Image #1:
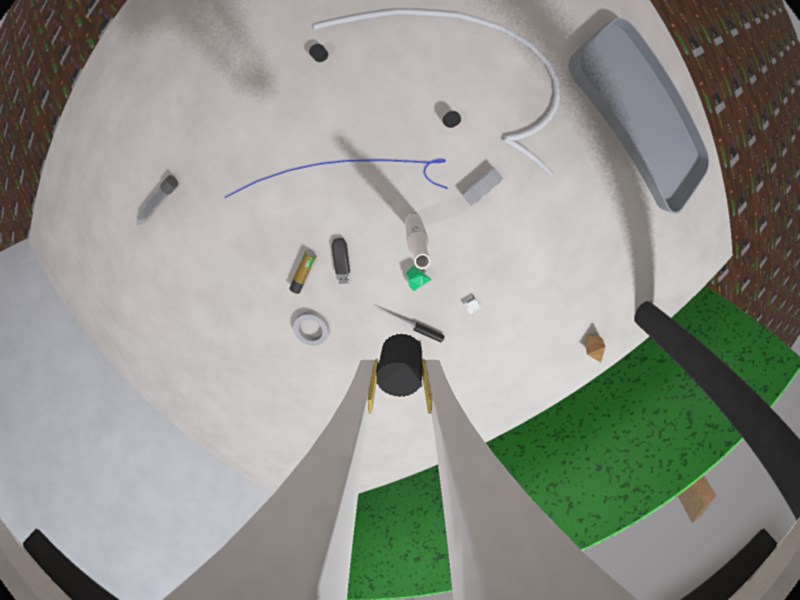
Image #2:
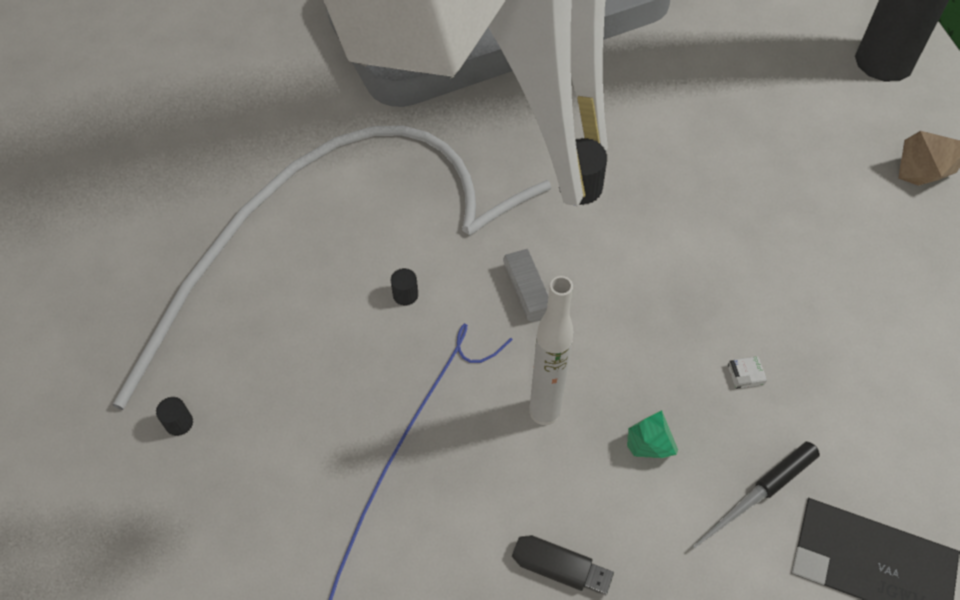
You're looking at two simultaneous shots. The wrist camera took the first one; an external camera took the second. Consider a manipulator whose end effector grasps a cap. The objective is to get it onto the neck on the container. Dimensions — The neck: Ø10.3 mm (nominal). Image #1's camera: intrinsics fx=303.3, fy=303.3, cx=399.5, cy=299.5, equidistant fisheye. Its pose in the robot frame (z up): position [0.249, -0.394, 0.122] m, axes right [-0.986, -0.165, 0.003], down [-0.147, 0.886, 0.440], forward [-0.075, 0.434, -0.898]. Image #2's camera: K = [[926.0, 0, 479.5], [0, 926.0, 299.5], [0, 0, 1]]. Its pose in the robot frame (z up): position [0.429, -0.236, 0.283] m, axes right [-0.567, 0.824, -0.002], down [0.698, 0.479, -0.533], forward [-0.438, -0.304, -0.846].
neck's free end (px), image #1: [422, 261]
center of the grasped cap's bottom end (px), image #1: [402, 350]
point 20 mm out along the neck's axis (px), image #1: [424, 272]
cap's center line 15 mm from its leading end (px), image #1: [399, 375]
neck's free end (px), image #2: [561, 285]
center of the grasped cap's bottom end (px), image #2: [580, 186]
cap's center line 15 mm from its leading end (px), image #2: [583, 161]
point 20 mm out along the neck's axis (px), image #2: [564, 259]
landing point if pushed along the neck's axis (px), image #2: [562, 314]
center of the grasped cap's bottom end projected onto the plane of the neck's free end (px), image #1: [400, 270]
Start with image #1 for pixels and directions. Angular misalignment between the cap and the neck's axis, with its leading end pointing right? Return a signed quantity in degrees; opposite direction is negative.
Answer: 4.1
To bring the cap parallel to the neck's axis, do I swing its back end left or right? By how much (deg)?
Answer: right, 4.1°
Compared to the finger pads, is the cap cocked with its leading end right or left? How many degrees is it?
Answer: right, 4.0°
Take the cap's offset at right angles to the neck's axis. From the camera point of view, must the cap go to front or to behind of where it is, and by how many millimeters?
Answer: To front, 4.6 mm
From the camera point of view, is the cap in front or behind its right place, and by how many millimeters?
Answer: Behind, 4.6 mm
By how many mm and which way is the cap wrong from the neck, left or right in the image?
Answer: 14.4 mm left
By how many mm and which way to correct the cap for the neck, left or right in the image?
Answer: 14.4 mm right
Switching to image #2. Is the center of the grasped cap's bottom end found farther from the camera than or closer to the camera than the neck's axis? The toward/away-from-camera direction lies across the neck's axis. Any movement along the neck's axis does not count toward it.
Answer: closer
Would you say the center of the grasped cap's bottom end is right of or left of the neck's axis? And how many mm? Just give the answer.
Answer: right, 2.4 mm
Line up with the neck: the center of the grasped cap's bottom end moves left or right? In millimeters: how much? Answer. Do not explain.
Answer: left, 2.4 mm
